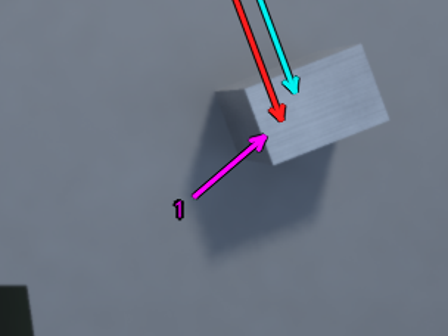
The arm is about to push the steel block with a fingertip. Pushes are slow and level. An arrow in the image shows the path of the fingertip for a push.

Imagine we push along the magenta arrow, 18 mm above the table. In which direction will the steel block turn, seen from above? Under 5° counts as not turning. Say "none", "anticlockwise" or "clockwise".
none
